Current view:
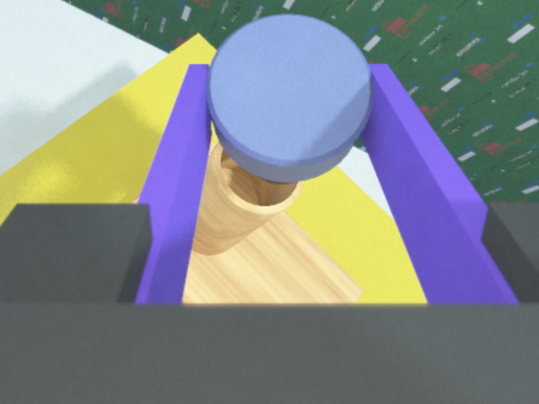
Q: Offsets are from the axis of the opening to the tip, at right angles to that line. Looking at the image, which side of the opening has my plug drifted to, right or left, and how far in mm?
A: Right, 0.9 mm
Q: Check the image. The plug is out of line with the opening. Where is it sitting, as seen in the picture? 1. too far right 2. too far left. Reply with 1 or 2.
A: 1
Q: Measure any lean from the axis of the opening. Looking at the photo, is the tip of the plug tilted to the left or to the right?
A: To the right.
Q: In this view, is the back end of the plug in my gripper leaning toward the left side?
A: Yes
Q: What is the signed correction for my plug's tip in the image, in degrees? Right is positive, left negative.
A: -19°
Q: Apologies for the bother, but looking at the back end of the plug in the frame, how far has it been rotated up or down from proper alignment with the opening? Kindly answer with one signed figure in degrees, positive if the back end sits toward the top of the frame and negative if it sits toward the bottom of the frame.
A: -5°
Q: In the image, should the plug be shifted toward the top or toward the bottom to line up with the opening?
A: Toward the bottom
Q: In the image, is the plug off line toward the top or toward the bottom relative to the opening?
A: Toward the top
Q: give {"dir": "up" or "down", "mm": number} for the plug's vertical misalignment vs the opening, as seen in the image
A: {"dir": "up", "mm": 1.1}
